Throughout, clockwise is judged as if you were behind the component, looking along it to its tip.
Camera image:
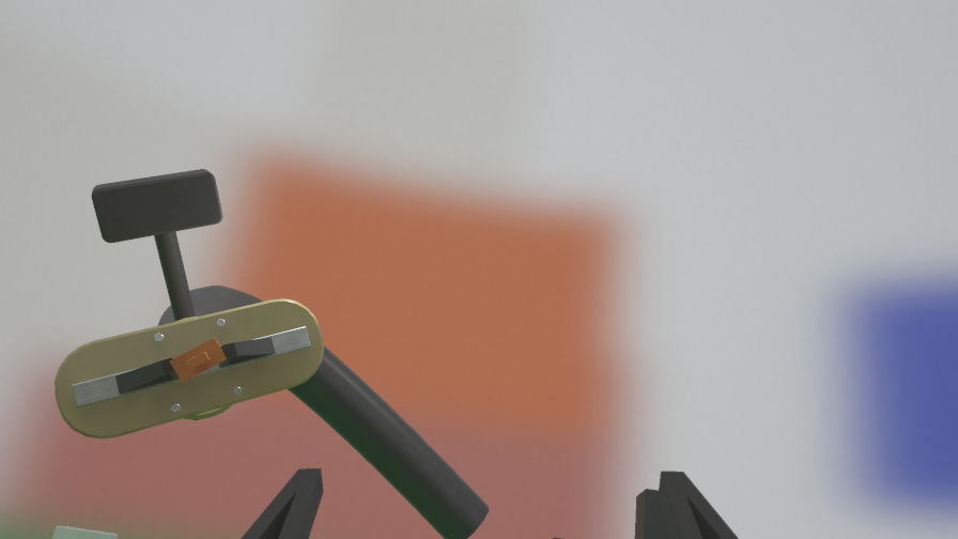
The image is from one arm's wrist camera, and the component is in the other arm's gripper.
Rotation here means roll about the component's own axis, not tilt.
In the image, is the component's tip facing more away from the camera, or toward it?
Toward
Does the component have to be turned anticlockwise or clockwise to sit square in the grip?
Anticlockwise
